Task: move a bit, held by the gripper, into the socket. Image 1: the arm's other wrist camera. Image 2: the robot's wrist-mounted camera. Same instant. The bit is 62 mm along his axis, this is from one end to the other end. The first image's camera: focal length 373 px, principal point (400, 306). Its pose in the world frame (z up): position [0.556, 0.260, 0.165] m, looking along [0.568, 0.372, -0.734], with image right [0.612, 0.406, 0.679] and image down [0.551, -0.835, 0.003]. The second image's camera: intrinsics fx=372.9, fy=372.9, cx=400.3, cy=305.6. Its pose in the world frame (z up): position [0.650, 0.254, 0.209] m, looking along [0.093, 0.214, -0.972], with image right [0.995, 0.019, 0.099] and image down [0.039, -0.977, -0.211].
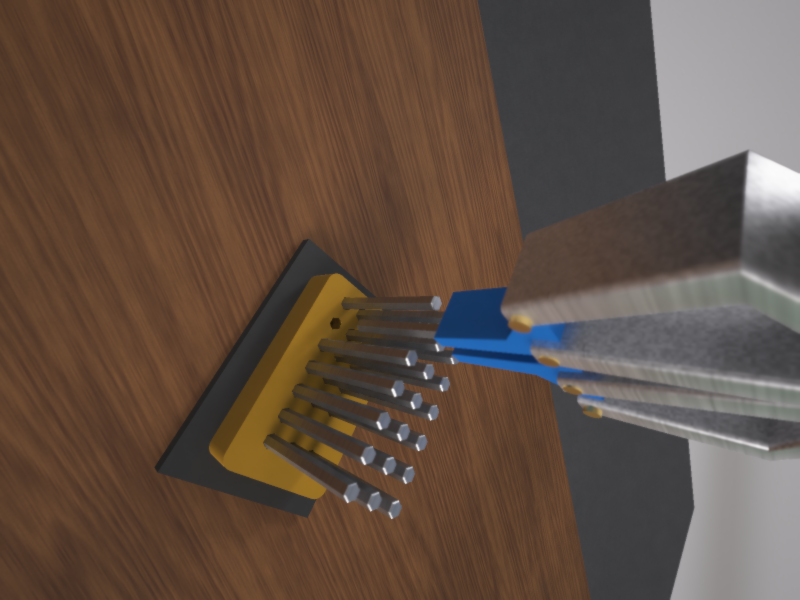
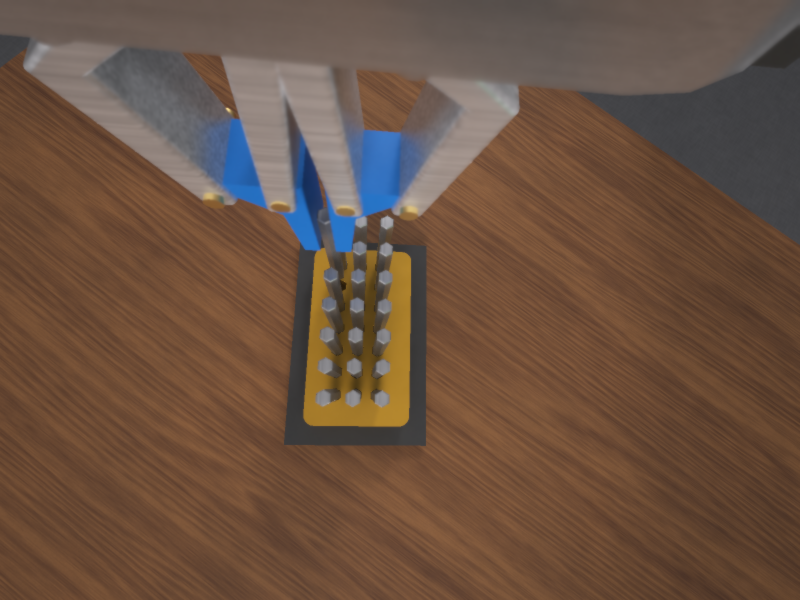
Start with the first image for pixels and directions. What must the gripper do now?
It's lined up and straight, so slide it straight in.
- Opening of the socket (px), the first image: (335, 323)
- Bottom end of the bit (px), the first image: (361, 325)
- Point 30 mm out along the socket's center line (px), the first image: (378, 326)
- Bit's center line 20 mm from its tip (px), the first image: (394, 328)
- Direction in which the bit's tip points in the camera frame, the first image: [-0.68, -0.01, 0.74]
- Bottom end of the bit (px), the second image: (338, 274)
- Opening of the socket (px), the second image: (340, 285)
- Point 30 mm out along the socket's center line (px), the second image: (336, 267)
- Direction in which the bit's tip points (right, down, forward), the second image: [-0.10, 0.21, 0.97]
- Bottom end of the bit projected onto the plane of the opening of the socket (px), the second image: (341, 285)
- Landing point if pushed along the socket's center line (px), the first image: (335, 323)
